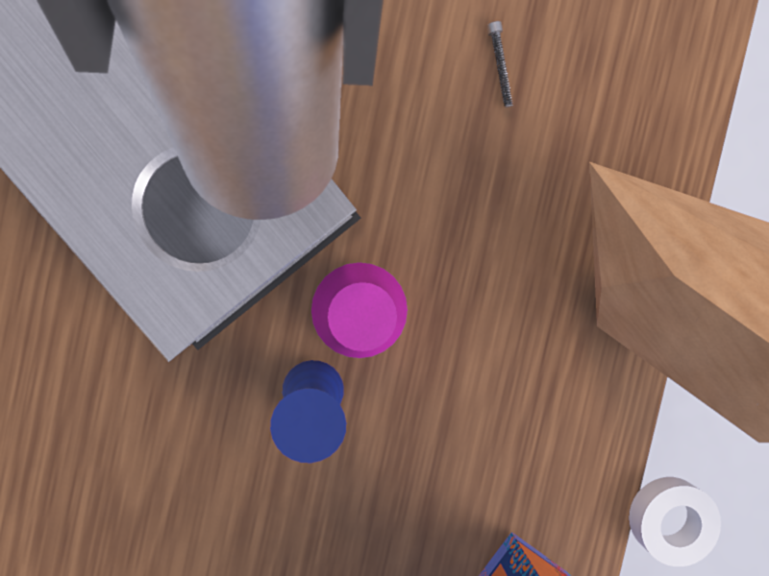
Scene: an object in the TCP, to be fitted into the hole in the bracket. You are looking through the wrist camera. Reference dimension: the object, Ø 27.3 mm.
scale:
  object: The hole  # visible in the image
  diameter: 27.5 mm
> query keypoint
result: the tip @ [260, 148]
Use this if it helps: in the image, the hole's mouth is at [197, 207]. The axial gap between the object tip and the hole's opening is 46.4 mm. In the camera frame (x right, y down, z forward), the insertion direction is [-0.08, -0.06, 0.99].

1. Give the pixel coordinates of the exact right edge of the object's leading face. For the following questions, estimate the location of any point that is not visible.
[338, 149]
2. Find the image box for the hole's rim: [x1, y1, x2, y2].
[140, 151, 253, 263]
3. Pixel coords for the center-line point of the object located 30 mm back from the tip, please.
[239, 38]
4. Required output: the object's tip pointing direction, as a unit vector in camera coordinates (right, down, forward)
[-0.09, 0.28, 0.96]
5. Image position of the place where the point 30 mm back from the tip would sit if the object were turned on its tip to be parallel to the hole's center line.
[235, 112]
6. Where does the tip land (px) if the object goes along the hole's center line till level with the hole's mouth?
[281, 177]
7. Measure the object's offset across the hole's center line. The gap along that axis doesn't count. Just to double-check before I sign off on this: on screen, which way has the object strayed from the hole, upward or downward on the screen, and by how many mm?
Upward, 8 mm
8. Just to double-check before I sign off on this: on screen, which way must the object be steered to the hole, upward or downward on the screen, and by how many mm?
Downward, 8 mm
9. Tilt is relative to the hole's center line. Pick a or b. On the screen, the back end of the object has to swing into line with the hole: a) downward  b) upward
a
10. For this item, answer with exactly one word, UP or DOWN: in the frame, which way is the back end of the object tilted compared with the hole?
UP
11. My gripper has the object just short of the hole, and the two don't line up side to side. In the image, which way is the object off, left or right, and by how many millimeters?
Right, 20 mm
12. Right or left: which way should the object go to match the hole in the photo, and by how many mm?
Left, 20 mm
